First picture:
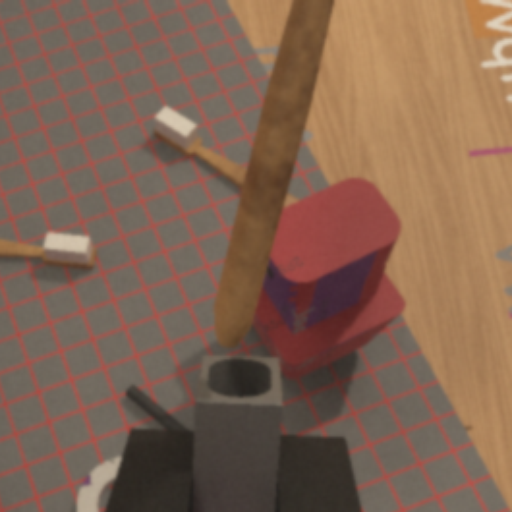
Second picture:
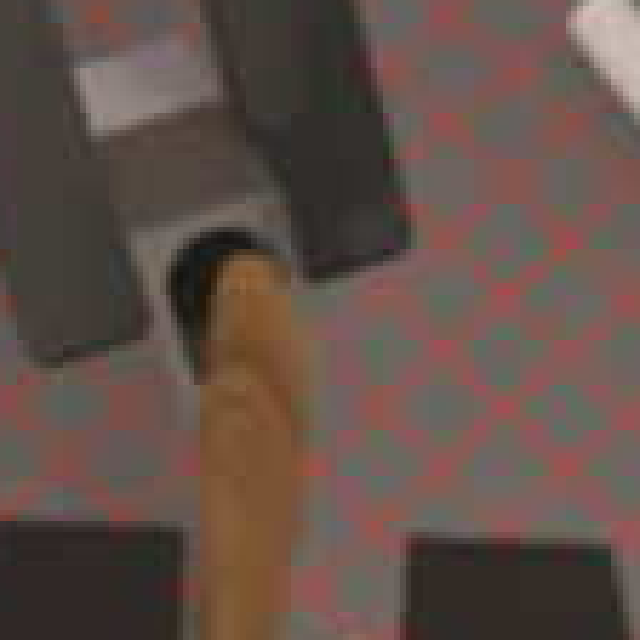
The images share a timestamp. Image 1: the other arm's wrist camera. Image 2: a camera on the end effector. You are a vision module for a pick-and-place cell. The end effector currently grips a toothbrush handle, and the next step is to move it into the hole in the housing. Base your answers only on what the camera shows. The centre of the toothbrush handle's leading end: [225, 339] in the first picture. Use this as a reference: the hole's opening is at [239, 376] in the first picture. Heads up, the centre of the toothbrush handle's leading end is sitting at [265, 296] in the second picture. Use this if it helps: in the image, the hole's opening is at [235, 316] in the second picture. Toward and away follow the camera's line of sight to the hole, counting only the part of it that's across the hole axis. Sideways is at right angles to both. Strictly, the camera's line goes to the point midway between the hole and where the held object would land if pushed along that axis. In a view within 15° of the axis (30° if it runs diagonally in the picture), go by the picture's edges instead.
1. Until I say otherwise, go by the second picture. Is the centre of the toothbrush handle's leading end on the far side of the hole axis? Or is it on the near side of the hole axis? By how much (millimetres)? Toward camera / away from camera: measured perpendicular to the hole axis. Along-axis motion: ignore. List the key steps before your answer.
The second picture: leading end at [265, 296], hole at [235, 316]
The first picture: leading end at [225, 339], hole at [239, 376]
Let g be the gap along the axis, d the offset away from the second picture's camera, and s the offset to the right in the second picture
s ≈ 3.3 mm
In the second picture it looks -0.4 mm out along the axis: 0.36 g + 0.93 d - 0.02 s = -0.4
In the first picture it looks 6.1 mm out along the axis: 0.92 g + 0.37 d - 0.07 s = 6.1
Solving: g = 8.3 mm, d = -3.6 mm
Answer: near side, 3.6 mm
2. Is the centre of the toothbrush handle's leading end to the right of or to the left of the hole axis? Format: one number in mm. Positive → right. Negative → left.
+3.3
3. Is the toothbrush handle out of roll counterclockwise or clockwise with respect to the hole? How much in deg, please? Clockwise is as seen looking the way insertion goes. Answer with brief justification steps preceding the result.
Across its leading end, its midline runs from [250, 303] to [281, 289]
Matched to the hole, that would run from [249, 300] to [282, 292]
So it's rolled about 11° counterclockwise
Answer: counterclockwise, 11 deg
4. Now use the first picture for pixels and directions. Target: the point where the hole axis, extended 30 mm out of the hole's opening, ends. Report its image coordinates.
[247, 199]
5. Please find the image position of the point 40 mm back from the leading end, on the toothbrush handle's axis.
[293, 76]
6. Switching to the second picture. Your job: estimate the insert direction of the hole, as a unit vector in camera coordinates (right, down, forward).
[-0.14, -0.44, 0.88]
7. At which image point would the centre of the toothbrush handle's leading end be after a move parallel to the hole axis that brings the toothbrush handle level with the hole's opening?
[250, 268]
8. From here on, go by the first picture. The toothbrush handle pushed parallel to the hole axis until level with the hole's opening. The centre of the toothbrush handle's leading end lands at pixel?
[224, 385]
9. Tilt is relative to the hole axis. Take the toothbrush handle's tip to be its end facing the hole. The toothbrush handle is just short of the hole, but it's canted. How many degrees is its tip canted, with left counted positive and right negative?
+12°
